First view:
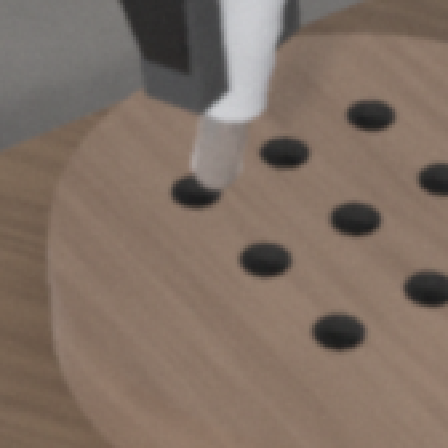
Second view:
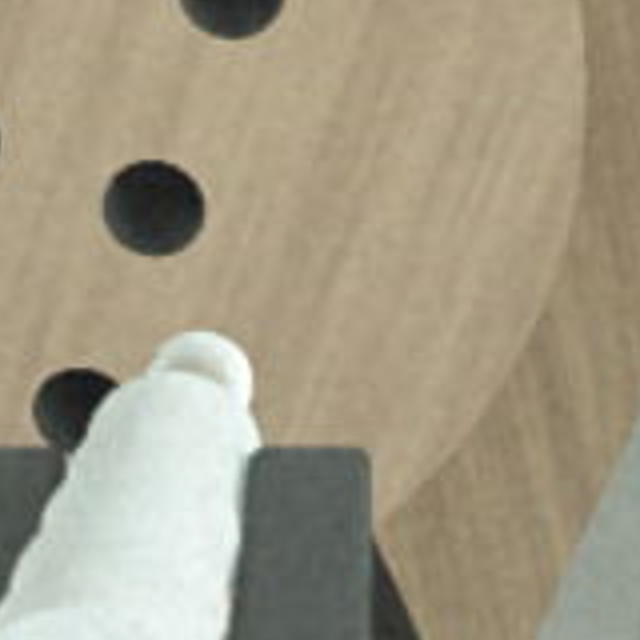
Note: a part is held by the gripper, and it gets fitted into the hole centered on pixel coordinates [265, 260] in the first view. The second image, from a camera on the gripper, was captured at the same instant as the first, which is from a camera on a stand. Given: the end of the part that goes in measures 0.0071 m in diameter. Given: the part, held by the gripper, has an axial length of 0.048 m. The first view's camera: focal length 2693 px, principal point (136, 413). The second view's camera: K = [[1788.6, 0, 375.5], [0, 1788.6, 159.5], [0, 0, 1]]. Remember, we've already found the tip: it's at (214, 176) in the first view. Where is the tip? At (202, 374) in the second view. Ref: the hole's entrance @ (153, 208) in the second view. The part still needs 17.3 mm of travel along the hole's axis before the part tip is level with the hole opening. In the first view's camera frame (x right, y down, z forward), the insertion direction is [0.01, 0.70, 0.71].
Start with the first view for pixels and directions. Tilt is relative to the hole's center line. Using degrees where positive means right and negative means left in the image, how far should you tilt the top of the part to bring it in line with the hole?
-7.0°
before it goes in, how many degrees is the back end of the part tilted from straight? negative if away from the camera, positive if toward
+4.2°
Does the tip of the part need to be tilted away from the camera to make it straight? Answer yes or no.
no
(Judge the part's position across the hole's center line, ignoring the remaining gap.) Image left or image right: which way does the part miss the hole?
Image left
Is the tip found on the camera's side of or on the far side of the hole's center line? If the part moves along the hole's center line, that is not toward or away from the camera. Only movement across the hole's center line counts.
Camera's side
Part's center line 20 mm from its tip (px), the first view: (233, 75)
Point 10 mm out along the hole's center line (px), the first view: (267, 209)
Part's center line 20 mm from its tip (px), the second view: (164, 478)
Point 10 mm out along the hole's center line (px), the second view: (136, 257)
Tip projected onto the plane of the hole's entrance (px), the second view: (224, 277)
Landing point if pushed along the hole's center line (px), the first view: (214, 264)
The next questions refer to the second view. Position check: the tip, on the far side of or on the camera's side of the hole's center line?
Far side
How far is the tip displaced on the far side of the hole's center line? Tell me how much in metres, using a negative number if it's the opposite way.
0.0040
